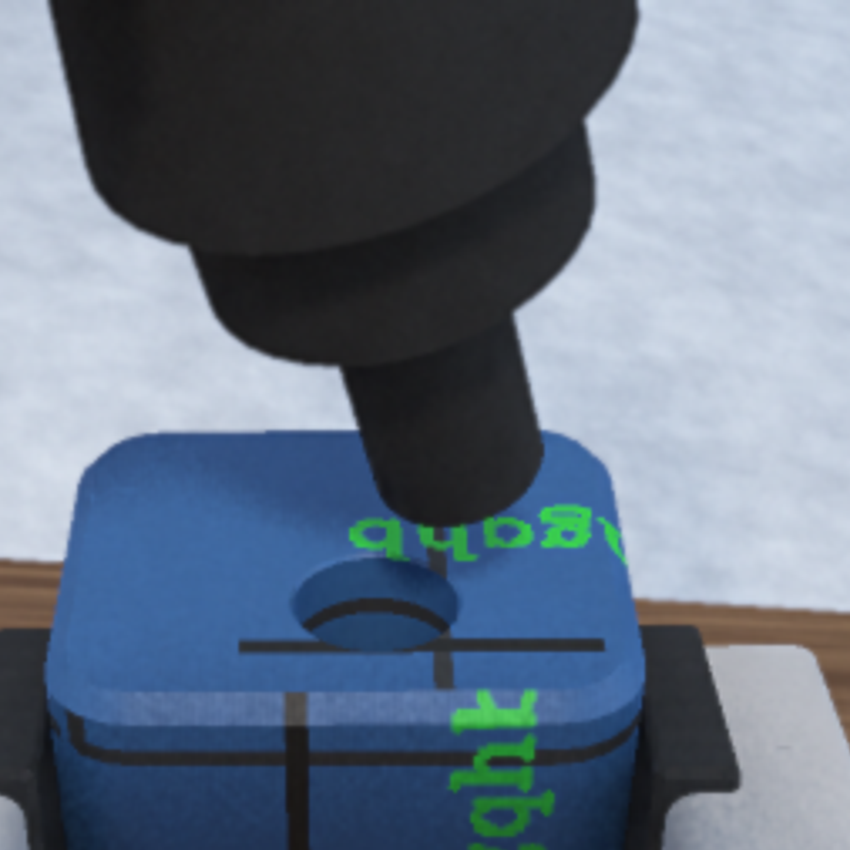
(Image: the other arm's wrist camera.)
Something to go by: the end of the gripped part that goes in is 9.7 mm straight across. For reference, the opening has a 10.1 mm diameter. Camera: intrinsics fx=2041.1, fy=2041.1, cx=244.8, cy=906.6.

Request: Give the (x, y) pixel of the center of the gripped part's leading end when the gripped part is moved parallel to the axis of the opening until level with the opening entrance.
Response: [453, 620]
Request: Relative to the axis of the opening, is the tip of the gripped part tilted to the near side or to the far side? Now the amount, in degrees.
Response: 11.4 degrees to the far side
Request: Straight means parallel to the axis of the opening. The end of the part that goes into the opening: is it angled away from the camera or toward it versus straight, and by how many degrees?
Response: Away from the camera, 11.4°
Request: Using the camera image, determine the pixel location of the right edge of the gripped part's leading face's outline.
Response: [541, 456]
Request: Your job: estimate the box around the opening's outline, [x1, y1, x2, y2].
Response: [294, 554, 458, 648]
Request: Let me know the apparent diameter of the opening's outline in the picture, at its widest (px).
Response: 165
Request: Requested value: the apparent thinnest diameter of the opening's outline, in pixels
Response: 94
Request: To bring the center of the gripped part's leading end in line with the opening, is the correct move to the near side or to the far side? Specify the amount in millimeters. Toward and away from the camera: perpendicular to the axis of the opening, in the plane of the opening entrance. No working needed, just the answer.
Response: 1.9 mm to the far side
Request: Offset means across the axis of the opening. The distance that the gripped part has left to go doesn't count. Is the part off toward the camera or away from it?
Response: toward
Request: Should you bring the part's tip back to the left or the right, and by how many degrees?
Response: The left, 13.7°
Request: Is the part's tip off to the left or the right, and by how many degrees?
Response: The right, 13.7°
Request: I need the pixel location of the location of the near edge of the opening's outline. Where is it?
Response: [373, 649]
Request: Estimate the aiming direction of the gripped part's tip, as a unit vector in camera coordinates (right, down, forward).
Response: [0.28, 0.57, 0.77]
